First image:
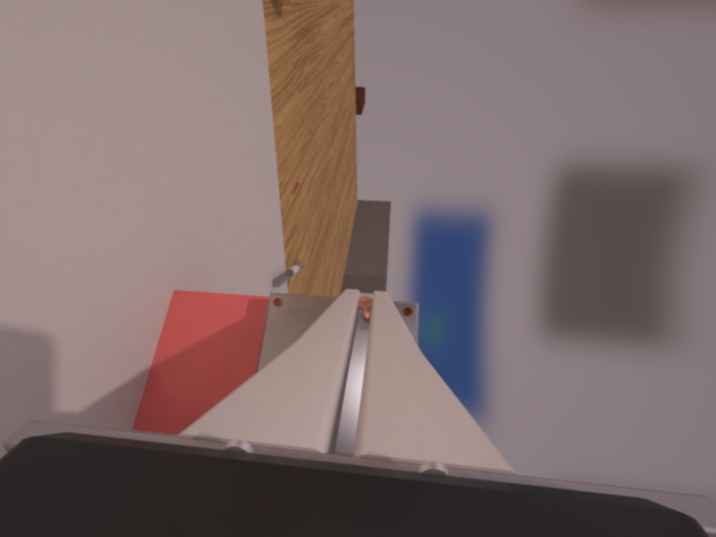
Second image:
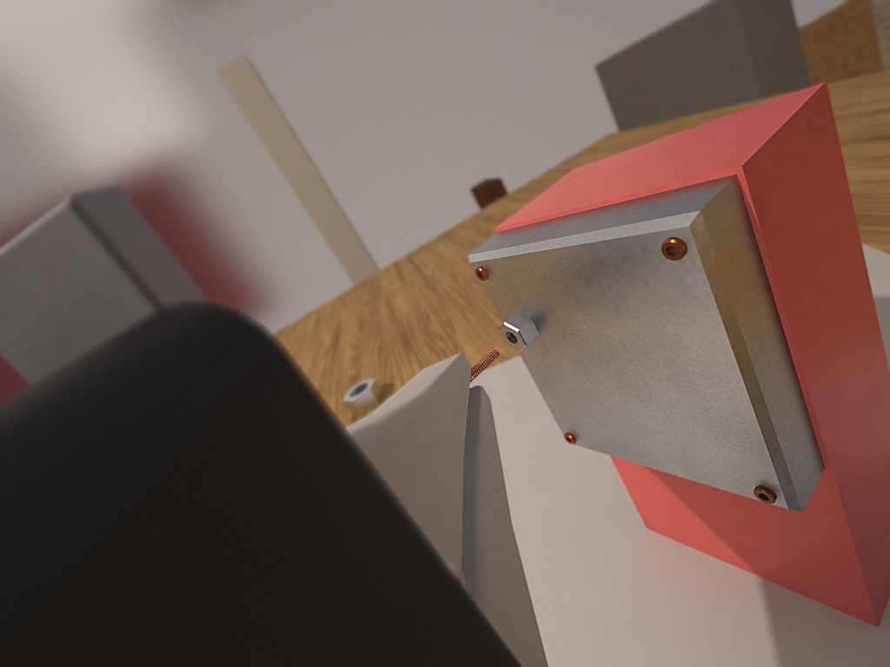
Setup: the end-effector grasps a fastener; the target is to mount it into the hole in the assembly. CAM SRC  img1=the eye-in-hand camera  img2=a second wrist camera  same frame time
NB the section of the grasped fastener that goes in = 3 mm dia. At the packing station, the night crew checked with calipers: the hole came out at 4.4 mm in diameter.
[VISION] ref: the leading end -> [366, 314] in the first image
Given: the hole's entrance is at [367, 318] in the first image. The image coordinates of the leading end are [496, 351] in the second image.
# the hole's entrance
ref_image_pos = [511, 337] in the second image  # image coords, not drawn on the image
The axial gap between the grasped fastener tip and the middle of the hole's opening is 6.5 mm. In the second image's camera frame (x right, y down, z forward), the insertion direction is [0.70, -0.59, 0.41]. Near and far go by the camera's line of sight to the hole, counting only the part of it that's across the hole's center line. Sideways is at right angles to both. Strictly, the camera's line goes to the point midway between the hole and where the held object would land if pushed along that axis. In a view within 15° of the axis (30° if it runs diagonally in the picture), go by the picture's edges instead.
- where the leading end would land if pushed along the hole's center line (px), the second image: [511, 338]
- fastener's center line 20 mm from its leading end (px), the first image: [365, 303]
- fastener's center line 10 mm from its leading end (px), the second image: [473, 373]
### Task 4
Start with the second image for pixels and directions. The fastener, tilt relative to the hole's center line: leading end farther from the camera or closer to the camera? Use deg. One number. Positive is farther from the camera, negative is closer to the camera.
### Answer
0
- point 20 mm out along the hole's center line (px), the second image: [464, 381]
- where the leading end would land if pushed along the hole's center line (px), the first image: [367, 317]
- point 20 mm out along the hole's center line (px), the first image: [365, 308]
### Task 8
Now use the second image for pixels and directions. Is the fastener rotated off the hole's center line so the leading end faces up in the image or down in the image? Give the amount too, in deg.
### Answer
0°
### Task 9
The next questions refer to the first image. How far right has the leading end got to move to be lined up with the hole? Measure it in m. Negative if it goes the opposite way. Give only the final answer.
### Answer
0.000
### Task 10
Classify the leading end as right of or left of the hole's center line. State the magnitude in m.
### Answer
0.000 m
